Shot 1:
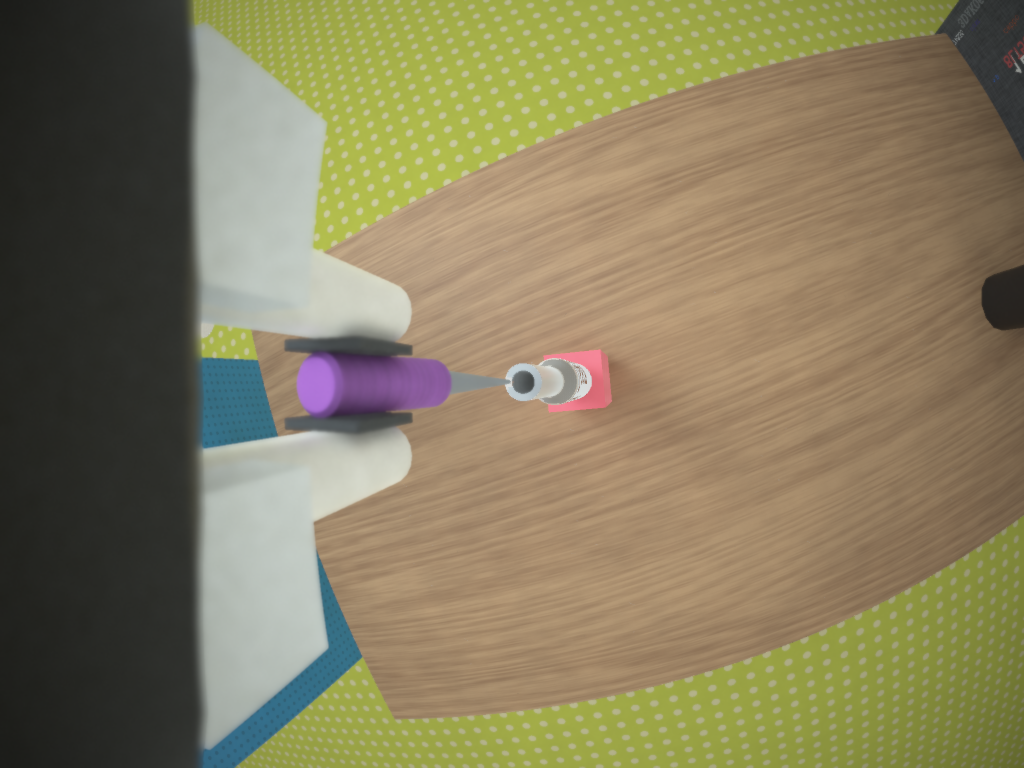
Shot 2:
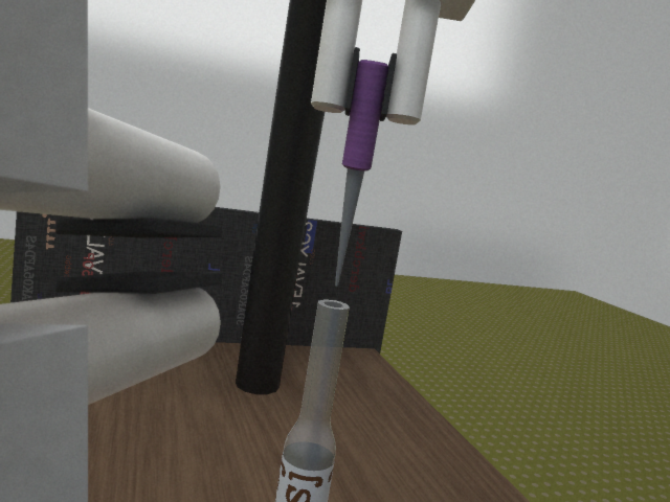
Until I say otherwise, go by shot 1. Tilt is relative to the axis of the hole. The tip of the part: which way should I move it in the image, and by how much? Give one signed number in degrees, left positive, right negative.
7°
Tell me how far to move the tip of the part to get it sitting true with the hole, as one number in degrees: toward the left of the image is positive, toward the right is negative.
7°
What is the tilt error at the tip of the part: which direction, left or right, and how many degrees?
Right, 7°
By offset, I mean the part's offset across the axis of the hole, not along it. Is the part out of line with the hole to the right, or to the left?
left
